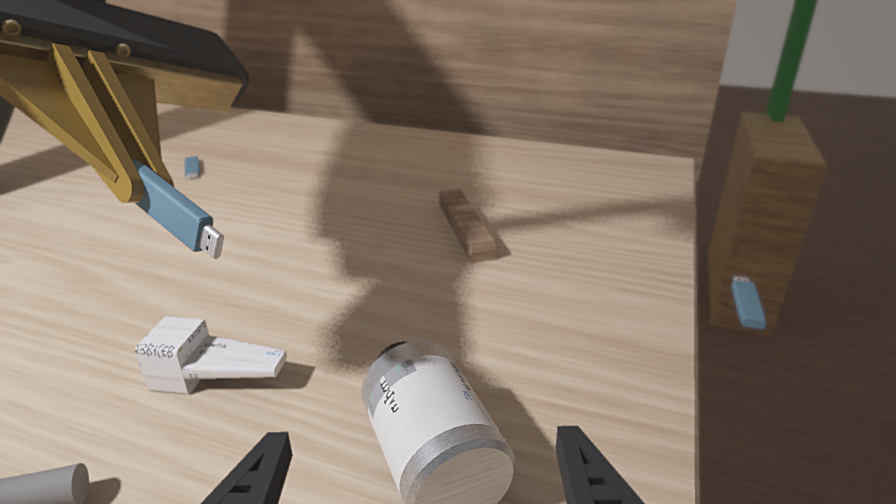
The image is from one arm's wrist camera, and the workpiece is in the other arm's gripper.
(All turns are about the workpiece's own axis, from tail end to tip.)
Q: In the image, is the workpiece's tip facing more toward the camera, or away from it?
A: toward

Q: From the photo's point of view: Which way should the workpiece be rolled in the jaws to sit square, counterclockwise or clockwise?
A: clockwise
